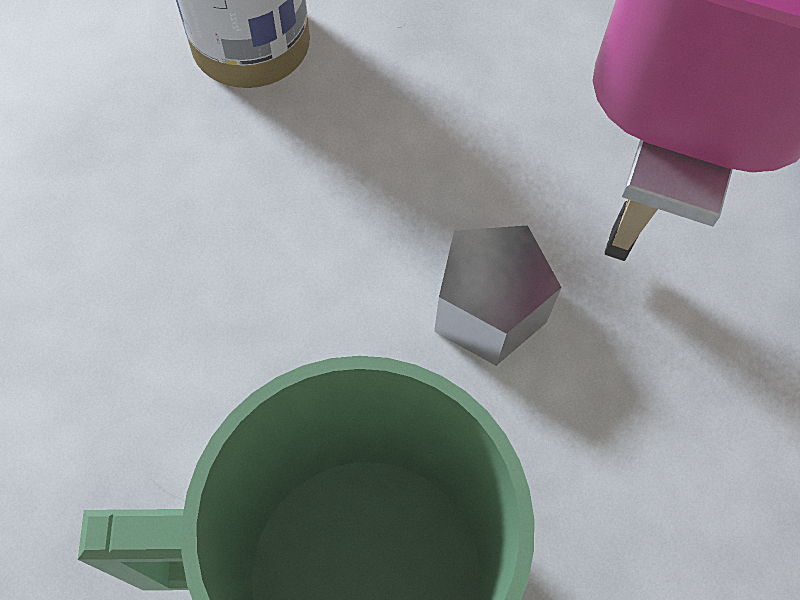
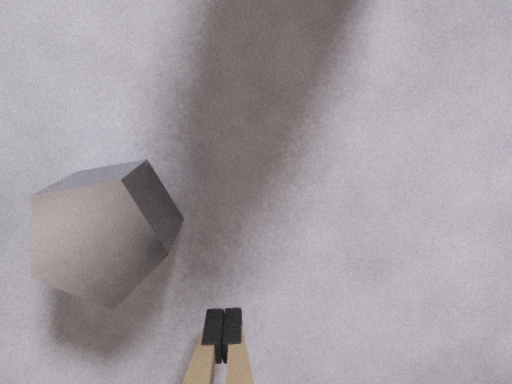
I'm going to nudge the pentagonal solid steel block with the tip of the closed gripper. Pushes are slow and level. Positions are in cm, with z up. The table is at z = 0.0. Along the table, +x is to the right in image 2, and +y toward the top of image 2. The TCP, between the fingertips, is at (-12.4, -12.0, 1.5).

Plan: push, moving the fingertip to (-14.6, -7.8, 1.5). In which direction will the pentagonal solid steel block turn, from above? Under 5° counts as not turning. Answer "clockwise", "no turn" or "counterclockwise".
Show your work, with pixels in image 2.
The push goes from (224, 317) to (156, 207).
In image 2, it goes mostly up.
The center of mass is at (110, 226).
The push's line passes right of the center of mass.
Pushing up, right of the center of mass, turns it counterclockwise.
Answer: counterclockwise

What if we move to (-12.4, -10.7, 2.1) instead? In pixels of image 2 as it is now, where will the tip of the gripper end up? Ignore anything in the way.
(222, 292)
